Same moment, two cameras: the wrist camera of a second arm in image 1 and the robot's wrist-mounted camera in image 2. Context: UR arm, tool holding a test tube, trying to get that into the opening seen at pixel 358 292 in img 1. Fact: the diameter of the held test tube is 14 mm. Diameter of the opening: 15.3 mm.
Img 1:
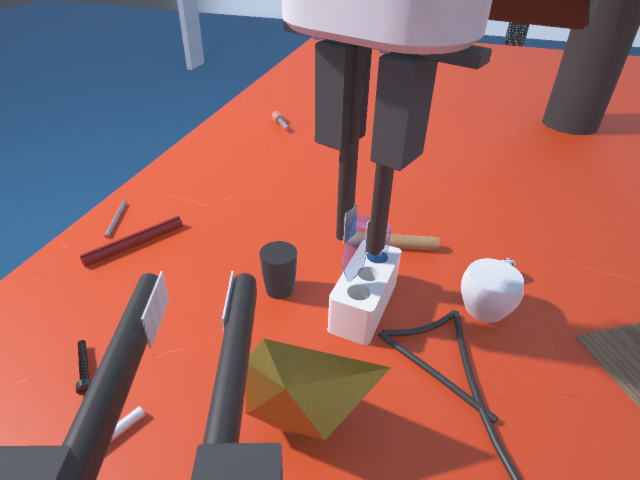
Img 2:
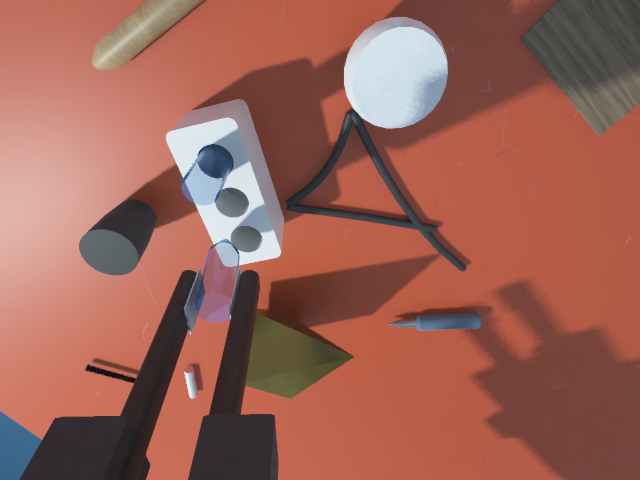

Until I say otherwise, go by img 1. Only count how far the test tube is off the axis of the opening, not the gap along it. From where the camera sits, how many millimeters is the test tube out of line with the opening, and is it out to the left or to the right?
7.1 mm, to the left
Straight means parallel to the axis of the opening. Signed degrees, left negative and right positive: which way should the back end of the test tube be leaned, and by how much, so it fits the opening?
-7°
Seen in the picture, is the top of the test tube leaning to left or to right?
right
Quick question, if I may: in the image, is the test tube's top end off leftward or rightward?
It is off 7° rightward.
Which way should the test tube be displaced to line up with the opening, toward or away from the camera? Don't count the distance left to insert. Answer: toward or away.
toward
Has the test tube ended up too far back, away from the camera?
Yes
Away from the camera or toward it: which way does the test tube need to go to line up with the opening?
toward
